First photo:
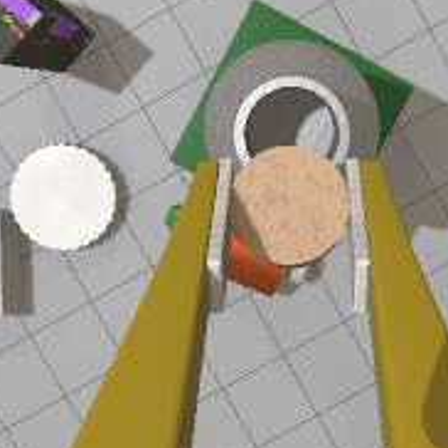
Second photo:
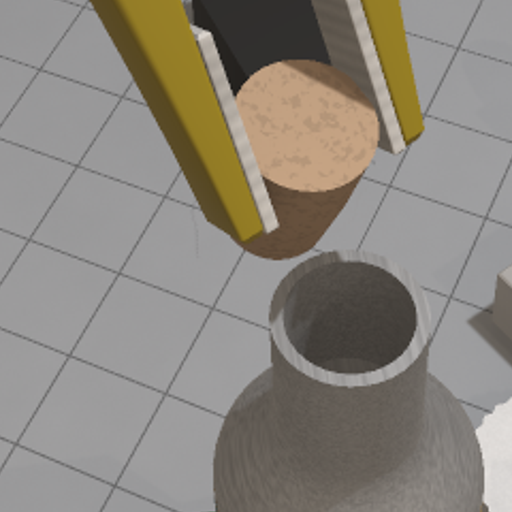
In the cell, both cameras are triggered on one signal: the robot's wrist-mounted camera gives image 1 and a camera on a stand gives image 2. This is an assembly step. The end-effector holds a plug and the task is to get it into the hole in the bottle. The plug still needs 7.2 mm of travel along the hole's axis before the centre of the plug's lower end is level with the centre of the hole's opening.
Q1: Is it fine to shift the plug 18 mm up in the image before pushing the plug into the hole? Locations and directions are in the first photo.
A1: Not yet. Swing the plug's rear end 15° down in the image, pivoting on its leading end. Then make that move, and push it straight in.
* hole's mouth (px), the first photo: (291, 134)
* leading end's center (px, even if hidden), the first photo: (293, 226)
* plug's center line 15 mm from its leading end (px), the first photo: (290, 215)
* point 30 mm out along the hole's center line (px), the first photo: (291, 140)
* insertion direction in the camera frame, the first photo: [0.00, -0.08, 1.00]
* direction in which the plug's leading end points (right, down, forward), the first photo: [0.02, 0.19, 0.98]
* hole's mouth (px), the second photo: (349, 316)
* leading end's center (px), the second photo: (273, 209)
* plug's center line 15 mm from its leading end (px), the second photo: (290, 163)
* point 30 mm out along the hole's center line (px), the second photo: (351, 189)
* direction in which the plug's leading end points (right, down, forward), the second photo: [-0.12, 0.51, 0.85]
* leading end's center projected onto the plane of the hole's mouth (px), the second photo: (275, 238)
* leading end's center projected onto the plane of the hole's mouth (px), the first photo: (293, 221)
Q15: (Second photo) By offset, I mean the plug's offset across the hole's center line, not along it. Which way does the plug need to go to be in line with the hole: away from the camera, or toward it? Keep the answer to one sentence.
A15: It needs to go toward the camera.
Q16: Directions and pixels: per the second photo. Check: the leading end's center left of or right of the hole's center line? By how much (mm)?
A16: 11 mm left
